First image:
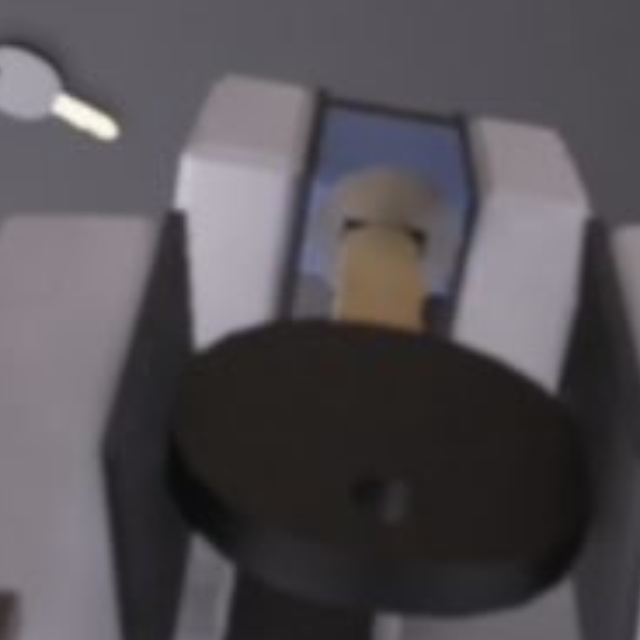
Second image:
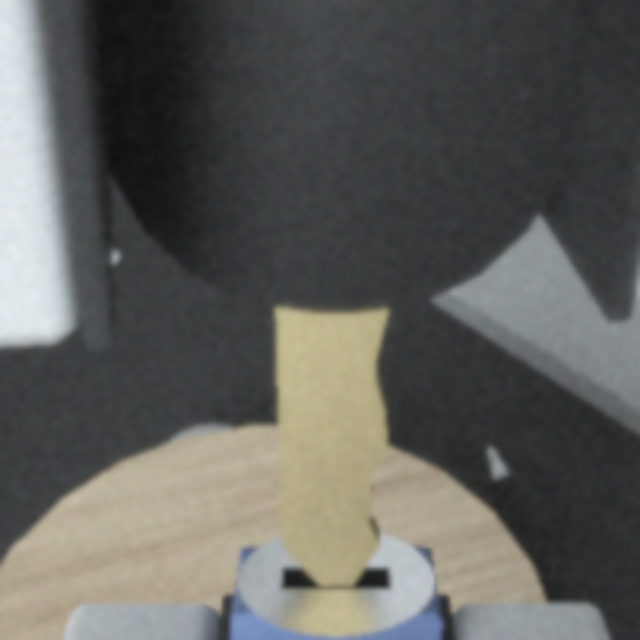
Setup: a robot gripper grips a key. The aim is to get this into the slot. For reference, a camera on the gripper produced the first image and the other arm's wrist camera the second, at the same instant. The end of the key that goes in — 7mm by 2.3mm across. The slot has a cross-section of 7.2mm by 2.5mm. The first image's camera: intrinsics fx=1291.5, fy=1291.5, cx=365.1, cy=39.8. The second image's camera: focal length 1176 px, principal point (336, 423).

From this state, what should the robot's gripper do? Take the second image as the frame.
It's lined up and straight, so slide it straight in.

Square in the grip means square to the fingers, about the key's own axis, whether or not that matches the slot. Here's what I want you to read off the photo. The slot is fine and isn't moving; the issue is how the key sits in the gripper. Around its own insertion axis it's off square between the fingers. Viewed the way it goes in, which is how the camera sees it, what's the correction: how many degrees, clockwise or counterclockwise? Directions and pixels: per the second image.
9.1 degrees counterclockwise

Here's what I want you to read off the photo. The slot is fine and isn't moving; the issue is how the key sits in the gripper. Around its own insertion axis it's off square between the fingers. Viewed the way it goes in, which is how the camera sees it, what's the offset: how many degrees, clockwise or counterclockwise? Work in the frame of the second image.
9.1 degrees clockwise
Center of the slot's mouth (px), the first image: (383, 238)
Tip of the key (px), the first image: (384, 237)
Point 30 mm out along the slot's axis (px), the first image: (380, 429)
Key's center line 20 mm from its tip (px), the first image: (382, 351)
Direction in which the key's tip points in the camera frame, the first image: [0.02, -0.25, 0.97]
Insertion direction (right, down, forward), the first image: [0.02, -0.26, 0.97]
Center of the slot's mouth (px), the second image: (336, 578)
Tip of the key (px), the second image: (336, 575)
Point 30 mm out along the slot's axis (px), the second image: (336, 116)
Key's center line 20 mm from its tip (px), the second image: (336, 286)
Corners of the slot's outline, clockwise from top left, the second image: (282, 567), (389, 567), (391, 589), (280, 589)
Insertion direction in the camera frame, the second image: [0.00, 0.90, 0.43]
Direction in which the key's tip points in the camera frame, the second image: [0.00, 0.90, 0.43]
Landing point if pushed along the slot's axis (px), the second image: (336, 577)
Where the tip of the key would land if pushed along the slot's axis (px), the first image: (384, 237)
